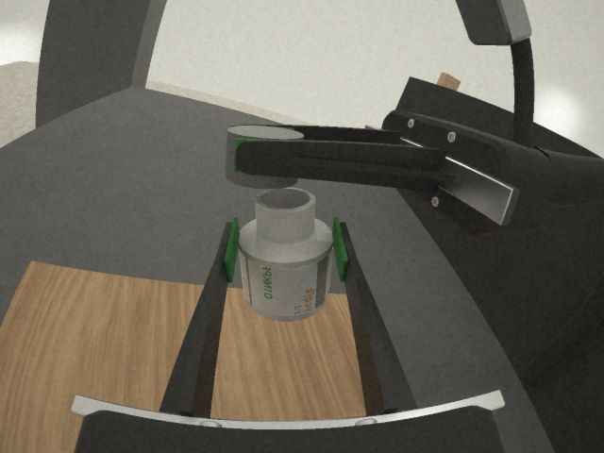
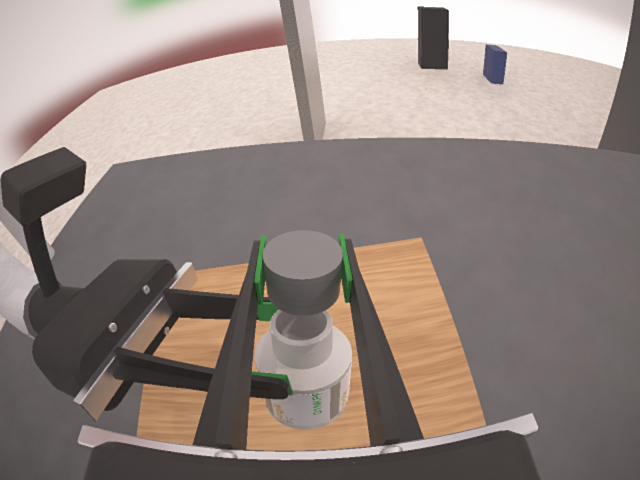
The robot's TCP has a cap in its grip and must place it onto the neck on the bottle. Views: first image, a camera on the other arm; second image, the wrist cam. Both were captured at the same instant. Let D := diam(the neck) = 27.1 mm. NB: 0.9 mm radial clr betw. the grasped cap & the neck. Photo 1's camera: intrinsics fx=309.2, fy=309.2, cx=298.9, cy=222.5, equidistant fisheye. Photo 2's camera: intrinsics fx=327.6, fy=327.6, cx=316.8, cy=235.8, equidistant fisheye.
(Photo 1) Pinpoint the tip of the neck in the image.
(285, 197)

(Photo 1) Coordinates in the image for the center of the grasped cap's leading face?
(261, 177)

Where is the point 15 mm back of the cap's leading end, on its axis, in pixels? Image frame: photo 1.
(264, 142)

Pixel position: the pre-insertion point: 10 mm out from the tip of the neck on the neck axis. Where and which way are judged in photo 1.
(285, 176)

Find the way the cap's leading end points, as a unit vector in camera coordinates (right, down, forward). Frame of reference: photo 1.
[-0.12, 0.90, 0.43]

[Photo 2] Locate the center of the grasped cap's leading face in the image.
(303, 288)

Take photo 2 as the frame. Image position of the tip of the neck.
(301, 321)

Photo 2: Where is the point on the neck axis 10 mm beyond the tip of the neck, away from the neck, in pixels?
(299, 304)

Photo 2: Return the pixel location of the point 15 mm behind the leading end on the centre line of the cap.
(302, 262)

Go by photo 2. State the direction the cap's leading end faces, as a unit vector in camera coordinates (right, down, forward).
[-0.01, 0.82, 0.57]

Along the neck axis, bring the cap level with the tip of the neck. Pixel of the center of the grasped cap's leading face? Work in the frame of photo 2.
(304, 306)

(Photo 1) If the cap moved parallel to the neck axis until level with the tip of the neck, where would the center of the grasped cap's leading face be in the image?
(262, 198)

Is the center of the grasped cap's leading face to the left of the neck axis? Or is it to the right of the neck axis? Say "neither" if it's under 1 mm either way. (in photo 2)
right

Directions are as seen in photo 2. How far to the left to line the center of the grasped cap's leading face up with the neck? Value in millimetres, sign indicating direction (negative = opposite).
+1.9

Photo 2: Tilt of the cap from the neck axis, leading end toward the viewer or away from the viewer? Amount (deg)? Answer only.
away, 7°

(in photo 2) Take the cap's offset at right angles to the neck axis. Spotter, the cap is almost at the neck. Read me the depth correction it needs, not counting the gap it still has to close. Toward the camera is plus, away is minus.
+9.9 mm

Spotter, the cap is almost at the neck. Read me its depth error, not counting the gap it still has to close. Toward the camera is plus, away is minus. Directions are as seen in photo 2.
-9.9 mm
